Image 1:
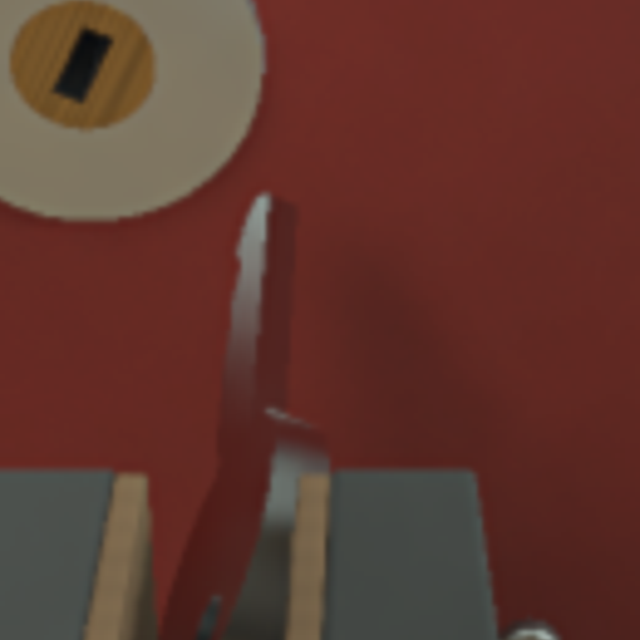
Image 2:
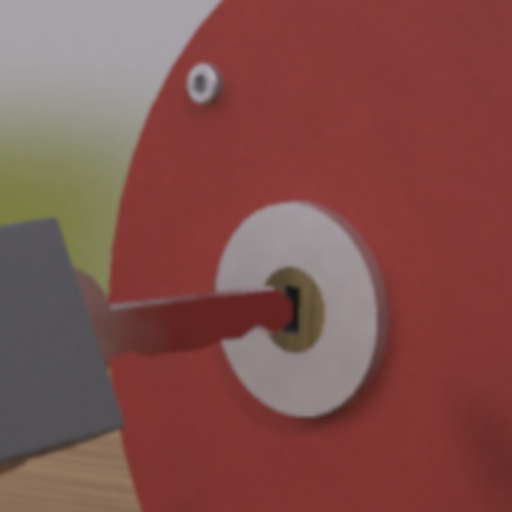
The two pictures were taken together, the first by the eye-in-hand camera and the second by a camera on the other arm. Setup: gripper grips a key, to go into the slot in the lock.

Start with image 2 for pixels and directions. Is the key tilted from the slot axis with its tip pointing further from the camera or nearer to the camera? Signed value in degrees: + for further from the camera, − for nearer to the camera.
0

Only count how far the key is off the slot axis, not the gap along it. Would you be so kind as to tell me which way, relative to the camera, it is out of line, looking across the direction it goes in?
Toward the camera

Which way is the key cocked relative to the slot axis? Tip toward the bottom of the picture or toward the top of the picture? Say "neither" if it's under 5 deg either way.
neither
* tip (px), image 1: (267, 212)
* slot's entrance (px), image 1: (83, 65)
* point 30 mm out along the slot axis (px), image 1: (32, 262)
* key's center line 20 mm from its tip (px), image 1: (254, 368)
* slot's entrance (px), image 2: (292, 310)
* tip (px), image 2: (285, 310)
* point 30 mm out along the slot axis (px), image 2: (138, 333)
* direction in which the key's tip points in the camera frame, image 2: [0.79, -0.08, 0.61]
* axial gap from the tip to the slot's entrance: 19.4 mm
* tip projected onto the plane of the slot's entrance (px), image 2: (382, 295)
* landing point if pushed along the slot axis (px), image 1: (276, 91)
